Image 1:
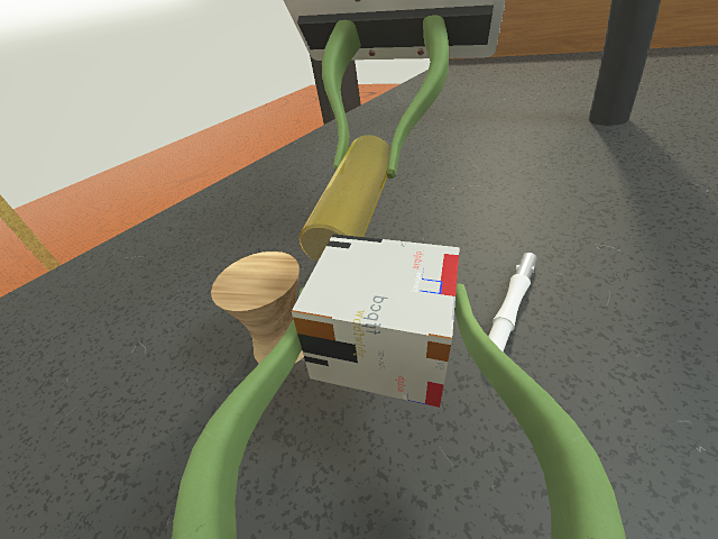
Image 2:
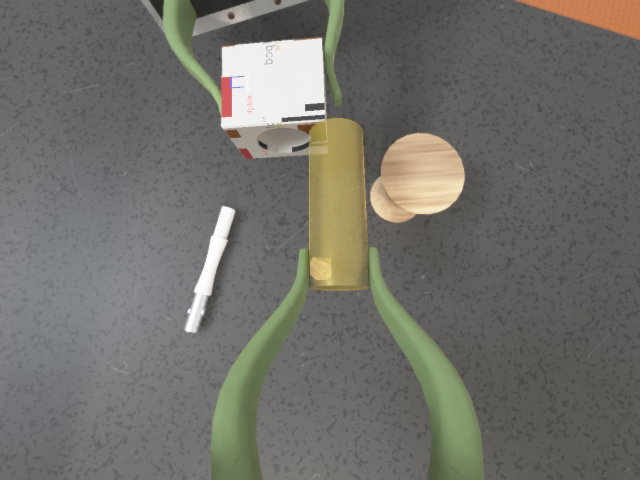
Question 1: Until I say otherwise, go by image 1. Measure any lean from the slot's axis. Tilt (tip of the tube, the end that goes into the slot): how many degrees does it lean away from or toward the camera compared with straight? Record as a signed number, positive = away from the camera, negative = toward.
7°
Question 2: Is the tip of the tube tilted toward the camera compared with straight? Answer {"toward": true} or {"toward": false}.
{"toward": false}
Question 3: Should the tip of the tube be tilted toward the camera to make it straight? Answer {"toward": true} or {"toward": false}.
{"toward": true}
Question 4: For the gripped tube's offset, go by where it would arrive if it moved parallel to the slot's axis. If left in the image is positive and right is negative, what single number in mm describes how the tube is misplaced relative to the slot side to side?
+31 mm
